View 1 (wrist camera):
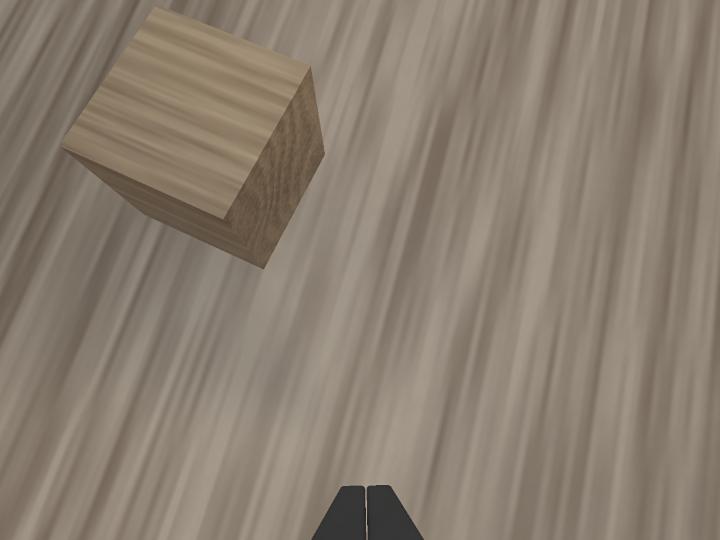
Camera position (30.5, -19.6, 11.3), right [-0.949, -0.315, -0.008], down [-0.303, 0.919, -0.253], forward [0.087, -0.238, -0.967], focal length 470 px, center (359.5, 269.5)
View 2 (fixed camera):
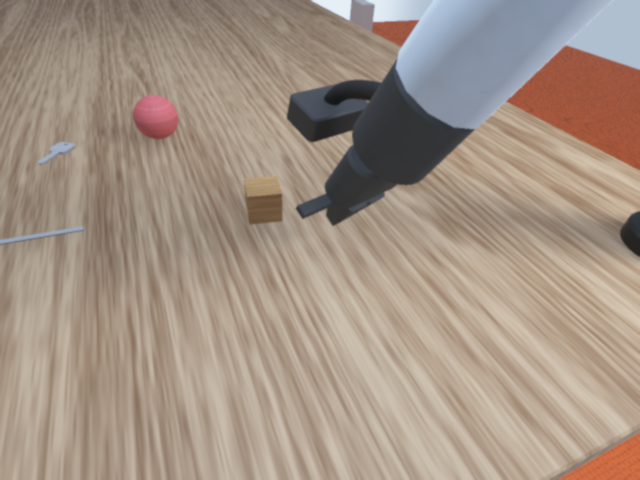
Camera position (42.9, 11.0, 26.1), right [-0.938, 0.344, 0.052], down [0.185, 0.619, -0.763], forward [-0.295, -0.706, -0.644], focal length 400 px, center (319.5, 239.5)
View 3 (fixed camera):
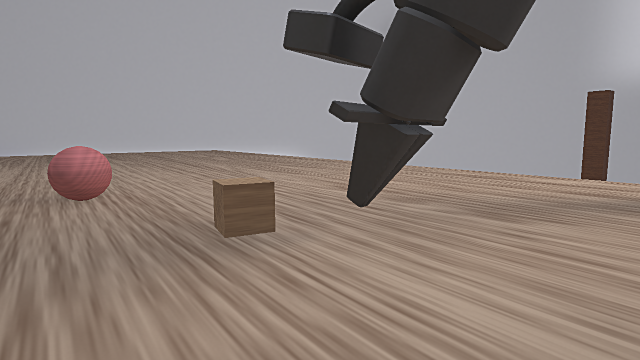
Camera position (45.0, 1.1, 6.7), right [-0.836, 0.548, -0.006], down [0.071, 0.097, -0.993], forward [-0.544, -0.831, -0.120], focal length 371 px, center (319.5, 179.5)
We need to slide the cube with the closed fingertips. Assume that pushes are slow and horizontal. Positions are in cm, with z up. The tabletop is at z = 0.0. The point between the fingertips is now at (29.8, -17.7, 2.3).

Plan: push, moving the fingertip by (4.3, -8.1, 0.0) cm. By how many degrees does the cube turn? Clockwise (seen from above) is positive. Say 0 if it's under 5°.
-22

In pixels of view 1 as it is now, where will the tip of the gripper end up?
(297, 72)

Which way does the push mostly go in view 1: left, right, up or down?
up

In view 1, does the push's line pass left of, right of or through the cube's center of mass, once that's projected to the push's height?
Right of it

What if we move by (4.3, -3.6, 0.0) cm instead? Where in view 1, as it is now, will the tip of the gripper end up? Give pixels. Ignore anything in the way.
(217, 250)
